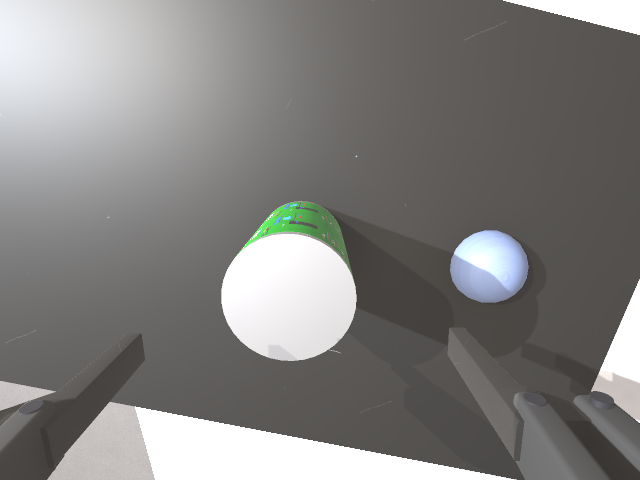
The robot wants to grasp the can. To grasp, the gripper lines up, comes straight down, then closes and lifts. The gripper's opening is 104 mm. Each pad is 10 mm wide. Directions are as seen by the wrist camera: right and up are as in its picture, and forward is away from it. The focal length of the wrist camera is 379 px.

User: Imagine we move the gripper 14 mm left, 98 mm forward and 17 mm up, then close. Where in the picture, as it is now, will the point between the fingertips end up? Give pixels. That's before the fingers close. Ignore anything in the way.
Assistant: (282, 270)

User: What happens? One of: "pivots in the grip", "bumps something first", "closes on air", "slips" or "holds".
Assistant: holds
